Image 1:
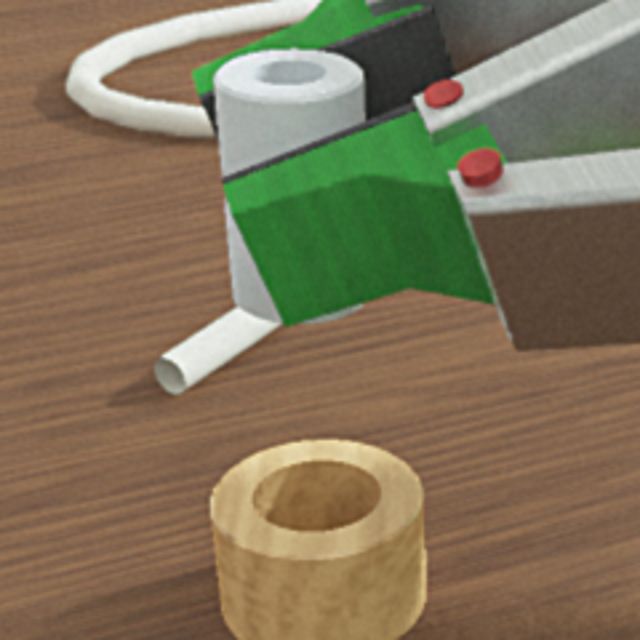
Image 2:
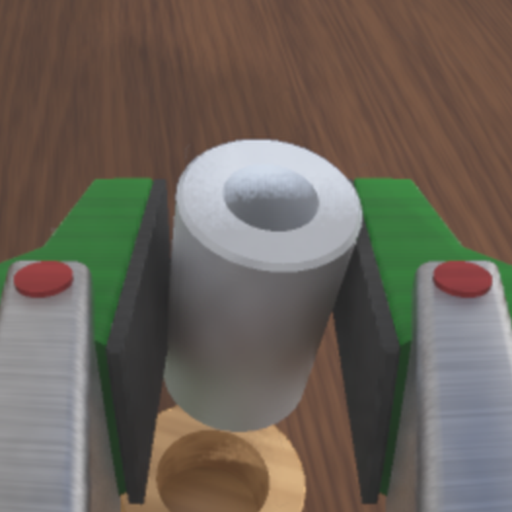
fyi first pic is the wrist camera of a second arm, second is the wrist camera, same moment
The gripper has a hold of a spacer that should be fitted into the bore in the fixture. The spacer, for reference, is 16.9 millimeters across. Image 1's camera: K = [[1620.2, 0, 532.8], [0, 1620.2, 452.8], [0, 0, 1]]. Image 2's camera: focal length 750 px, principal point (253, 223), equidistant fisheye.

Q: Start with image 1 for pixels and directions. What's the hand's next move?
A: It's lined up and straight, so push it straight in.
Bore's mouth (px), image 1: (317, 494)
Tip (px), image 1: (302, 292)
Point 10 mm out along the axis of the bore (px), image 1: (312, 431)
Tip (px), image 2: (235, 369)
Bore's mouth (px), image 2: (213, 479)
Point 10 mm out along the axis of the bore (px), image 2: (219, 448)
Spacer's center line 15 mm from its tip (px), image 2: (252, 288)
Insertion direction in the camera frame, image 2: [-0.13, 0.70, 0.70]
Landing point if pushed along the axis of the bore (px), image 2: (212, 479)
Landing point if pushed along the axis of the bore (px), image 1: (317, 495)
